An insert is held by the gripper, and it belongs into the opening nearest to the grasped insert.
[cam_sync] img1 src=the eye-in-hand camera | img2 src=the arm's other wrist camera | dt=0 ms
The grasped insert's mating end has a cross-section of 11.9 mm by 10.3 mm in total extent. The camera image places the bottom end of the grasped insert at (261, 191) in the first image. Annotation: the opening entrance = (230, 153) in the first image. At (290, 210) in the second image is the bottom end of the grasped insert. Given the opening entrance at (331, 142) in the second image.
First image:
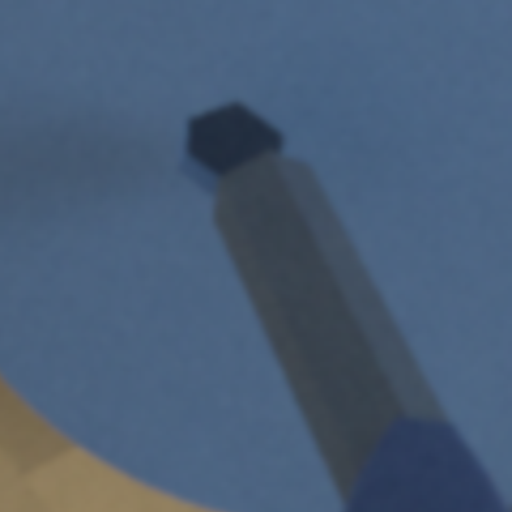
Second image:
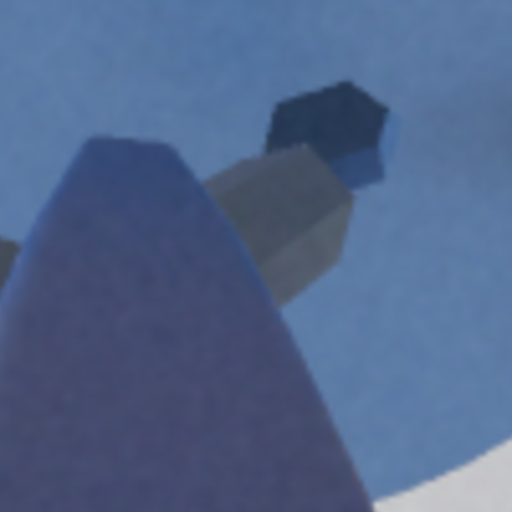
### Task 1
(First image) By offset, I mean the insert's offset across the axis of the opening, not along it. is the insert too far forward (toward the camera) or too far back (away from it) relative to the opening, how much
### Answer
too far forward, 1.2 mm
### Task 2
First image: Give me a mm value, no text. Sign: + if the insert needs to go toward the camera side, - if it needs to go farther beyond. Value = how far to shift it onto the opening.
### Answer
-1.2
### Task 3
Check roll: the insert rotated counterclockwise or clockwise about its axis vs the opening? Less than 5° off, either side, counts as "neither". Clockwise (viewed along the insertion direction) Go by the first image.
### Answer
neither
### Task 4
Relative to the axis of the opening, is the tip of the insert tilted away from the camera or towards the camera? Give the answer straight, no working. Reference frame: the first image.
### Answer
towards
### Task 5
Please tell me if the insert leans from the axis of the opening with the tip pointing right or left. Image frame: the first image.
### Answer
left
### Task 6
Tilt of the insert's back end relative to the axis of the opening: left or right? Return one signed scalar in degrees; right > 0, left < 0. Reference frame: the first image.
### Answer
29
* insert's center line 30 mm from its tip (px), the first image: (370, 410)
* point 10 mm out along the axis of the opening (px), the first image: (220, 191)
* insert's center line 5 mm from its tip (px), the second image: (269, 224)
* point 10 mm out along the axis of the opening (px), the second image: (343, 210)
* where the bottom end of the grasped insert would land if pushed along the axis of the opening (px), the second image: (281, 143)
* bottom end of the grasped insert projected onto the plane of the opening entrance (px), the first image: (269, 153)
